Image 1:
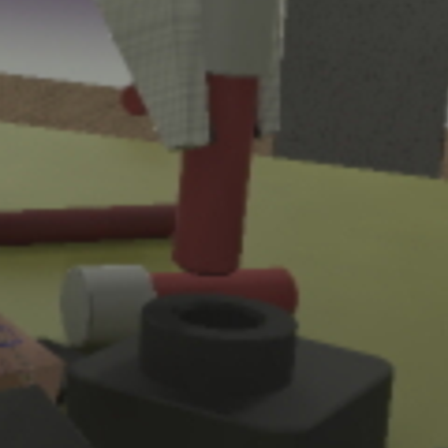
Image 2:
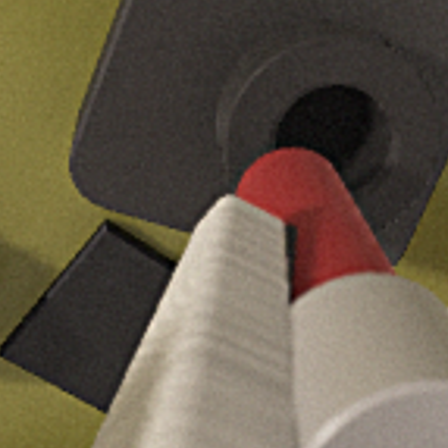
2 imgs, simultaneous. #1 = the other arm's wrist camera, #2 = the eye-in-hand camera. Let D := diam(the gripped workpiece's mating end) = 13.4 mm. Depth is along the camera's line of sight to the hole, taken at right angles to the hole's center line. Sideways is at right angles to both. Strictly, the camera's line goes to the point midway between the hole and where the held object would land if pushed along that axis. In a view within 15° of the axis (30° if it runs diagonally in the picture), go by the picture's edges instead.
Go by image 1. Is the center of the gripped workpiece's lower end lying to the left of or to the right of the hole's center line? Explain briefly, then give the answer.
Tip at (205, 269), hole at (219, 315)
Gap along the axis ≈ 6.6 mm
Pushed straight in, it lands at (202, 301)
Its miss has a component of 18.0 px to the left
Scale that way ≈ 5.23 px/mm
Offset = 18.0 / 5.23 = 3.4 mm
Final answer: left
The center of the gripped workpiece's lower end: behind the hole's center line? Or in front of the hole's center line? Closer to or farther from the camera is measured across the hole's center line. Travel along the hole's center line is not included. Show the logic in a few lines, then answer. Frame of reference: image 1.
Image 1: tip at (205, 269), hole at (219, 315)
Image 2: tip at (288, 194), hole at (335, 144)
Let g be the gap along the axis, d the offset away from image 1's camera, and s the offset to the right in image 1
s ≈ -3.4 mm
In image 1 it looks 8.5 mm out along the axis: 0.96 g + 0.29 d = 8.5
In image 2 it looks -8.4 mm across the axis (right is positive): -0.88 d + 0.47 s = -8.4
Solving: g = 6.5 mm, d = 7.7 mm
Final answer: behind
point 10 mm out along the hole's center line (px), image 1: (224, 263)
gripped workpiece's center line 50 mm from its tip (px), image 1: (230, 13)
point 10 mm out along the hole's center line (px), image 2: (352, 171)
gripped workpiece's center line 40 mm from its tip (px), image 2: (361, 371)
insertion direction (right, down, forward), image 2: [-0.24, -0.29, 0.93]
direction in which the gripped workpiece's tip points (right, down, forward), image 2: [-0.23, -0.28, 0.93]
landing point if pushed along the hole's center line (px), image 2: (280, 176)
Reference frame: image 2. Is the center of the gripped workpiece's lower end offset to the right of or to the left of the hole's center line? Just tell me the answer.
left
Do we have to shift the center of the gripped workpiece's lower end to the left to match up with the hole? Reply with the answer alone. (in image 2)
no
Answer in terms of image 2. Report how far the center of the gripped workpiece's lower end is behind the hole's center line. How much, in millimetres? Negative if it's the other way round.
0.2
